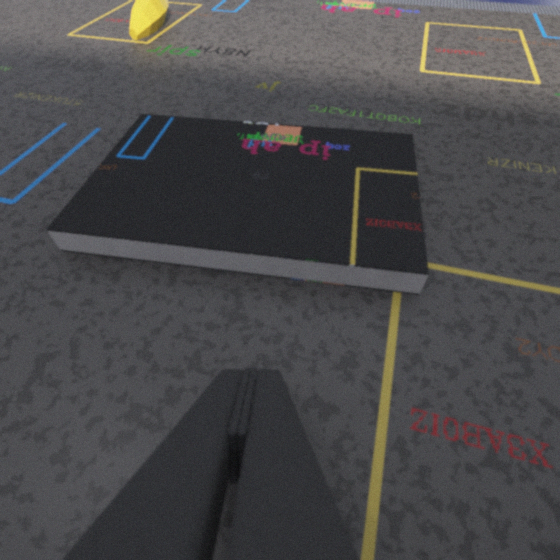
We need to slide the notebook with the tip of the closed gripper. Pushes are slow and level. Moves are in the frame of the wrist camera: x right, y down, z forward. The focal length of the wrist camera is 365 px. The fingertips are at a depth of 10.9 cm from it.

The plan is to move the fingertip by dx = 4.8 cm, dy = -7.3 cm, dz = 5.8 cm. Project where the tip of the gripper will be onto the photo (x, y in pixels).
[365, 190]

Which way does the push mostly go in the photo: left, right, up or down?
up

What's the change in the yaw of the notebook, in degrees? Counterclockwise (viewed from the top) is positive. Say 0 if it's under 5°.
32
